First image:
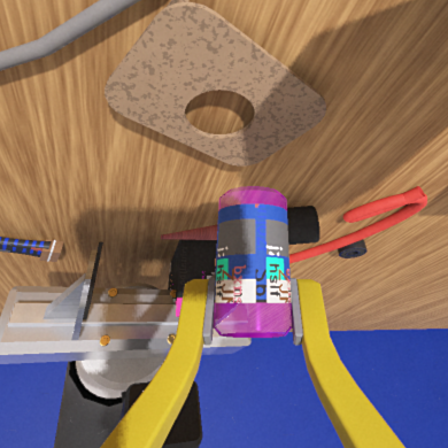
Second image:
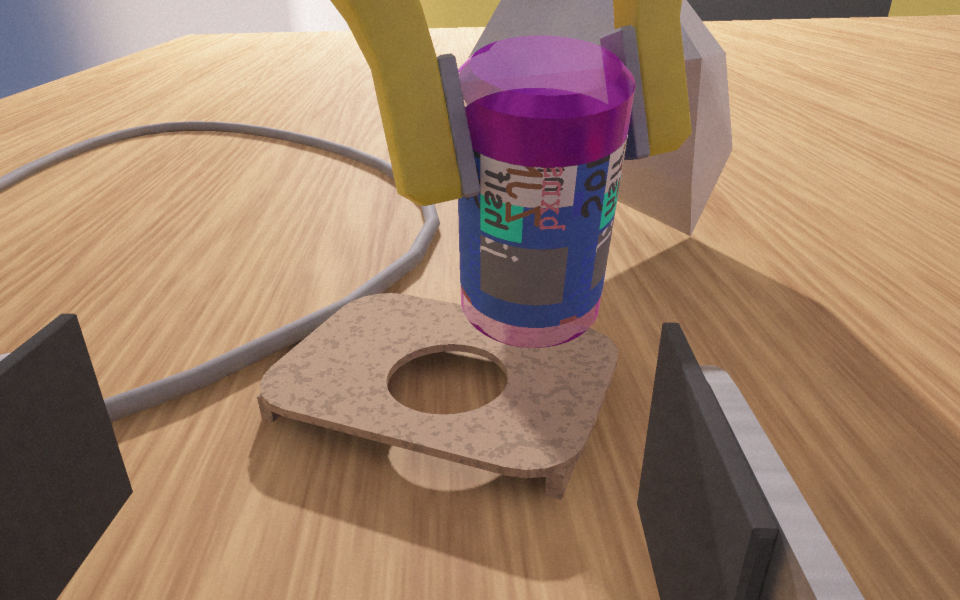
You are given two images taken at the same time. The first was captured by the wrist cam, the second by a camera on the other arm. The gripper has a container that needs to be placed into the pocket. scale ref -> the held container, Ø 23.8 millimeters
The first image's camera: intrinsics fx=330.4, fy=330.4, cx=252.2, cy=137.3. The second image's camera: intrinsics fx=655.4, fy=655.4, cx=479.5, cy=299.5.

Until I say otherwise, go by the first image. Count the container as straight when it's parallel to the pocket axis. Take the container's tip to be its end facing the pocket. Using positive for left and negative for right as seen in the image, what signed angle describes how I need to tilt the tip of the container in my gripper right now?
4°
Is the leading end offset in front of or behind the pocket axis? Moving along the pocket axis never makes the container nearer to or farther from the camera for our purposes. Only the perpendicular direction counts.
behind
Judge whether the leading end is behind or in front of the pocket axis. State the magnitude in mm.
behind, 17 mm
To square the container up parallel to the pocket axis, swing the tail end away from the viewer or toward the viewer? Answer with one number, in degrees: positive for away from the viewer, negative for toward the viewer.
-13
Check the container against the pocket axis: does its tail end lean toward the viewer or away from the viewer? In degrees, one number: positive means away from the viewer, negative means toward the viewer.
+13
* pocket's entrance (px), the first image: (220, 116)
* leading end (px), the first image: (252, 194)
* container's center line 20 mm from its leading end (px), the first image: (252, 253)
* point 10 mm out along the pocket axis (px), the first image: (220, 137)
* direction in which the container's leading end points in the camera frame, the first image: [0.00, -0.89, 0.45]
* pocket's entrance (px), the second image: (447, 376)
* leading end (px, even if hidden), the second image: (529, 307)
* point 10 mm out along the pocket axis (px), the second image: (445, 335)
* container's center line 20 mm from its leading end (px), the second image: (535, 210)
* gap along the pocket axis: 23 mm
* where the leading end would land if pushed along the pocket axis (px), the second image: (527, 412)
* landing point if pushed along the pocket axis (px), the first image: (248, 144)
